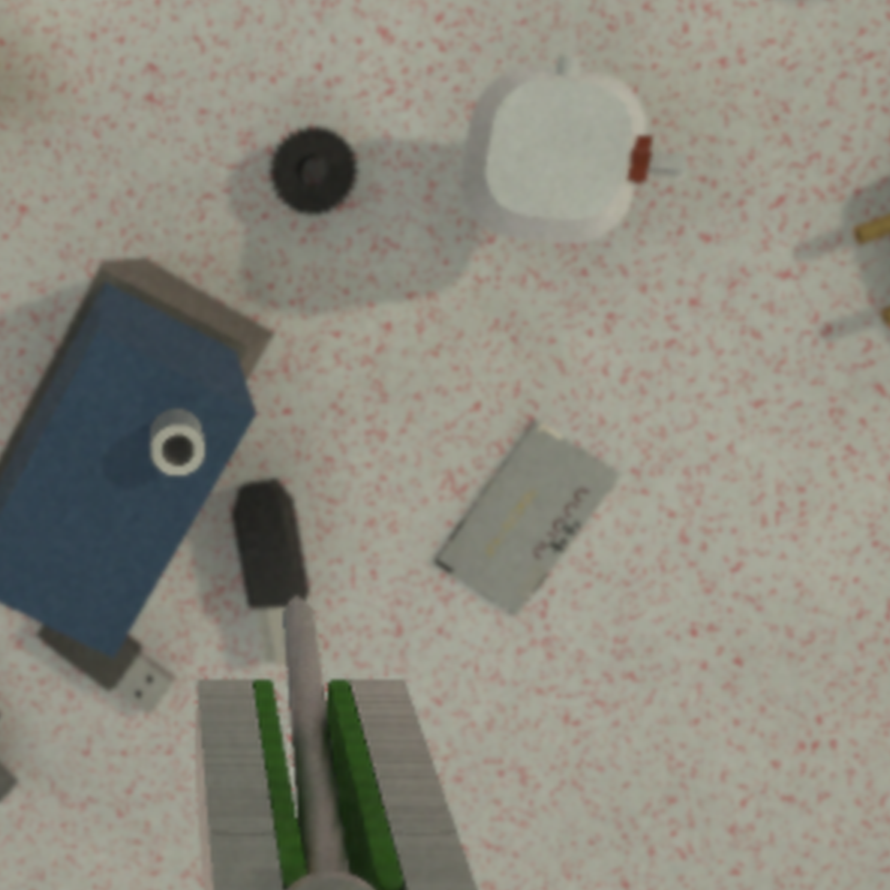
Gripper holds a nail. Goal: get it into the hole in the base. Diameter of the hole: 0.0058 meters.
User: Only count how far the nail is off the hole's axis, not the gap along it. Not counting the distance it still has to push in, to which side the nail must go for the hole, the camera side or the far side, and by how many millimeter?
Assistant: To the camera side, 5.6 mm.

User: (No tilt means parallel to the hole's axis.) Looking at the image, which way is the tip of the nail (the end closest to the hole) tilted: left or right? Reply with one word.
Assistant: right

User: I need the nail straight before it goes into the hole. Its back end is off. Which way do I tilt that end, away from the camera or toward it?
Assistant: Away from the camera.

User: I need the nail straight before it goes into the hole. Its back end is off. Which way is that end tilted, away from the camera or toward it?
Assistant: Toward the camera.

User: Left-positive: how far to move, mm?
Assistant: 13.3 mm
